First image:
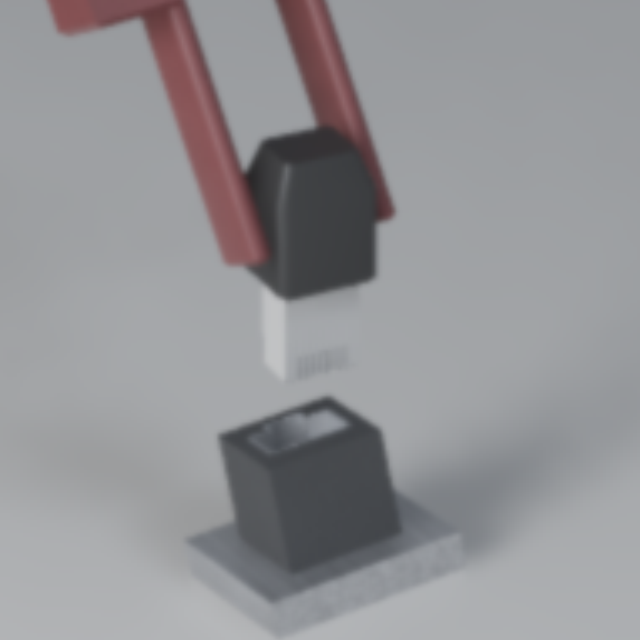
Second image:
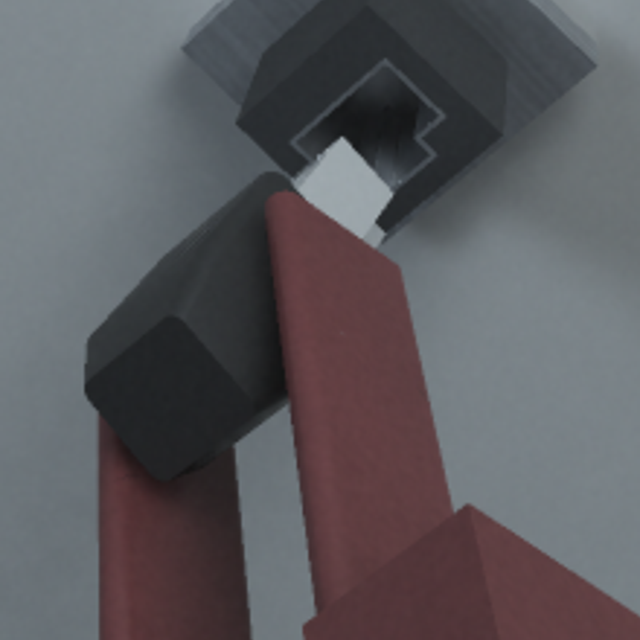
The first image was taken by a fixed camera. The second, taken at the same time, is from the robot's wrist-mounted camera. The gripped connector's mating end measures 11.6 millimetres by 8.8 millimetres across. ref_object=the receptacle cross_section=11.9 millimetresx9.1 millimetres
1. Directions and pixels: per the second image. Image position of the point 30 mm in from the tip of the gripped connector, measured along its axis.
(197, 361)
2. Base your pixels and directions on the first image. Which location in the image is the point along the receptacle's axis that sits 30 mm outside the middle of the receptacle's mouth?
(260, 243)
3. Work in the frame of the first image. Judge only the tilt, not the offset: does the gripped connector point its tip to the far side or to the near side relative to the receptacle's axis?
Far side
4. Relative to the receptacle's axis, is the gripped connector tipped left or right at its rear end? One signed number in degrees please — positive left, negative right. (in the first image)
-9
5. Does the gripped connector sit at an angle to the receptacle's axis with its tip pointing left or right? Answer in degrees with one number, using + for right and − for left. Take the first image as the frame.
-9
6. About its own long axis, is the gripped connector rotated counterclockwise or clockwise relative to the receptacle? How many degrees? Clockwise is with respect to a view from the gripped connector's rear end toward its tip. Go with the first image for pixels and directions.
0°
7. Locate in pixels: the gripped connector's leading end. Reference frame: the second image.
(324, 200)
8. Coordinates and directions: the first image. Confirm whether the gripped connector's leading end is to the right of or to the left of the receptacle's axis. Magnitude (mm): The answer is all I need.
Right, 3.7 mm
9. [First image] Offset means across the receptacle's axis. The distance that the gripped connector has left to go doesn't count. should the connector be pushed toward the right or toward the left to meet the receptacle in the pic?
toward the left
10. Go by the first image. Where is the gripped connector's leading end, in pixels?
(312, 364)
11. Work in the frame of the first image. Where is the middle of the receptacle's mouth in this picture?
(299, 431)
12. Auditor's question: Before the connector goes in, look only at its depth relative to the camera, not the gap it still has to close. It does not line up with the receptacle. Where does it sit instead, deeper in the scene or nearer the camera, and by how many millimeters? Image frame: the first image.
Deeper in the scene, 1.3 mm
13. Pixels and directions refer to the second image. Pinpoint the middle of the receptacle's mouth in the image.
(366, 129)
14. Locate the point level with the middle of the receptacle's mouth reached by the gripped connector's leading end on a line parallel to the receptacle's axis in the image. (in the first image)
(324, 423)
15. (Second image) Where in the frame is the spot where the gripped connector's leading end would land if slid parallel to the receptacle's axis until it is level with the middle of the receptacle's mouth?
(336, 153)
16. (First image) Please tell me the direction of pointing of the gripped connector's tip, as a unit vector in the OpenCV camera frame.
[-0.11, 0.87, 0.48]
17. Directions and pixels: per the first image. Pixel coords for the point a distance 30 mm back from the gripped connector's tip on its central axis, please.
(309, 180)
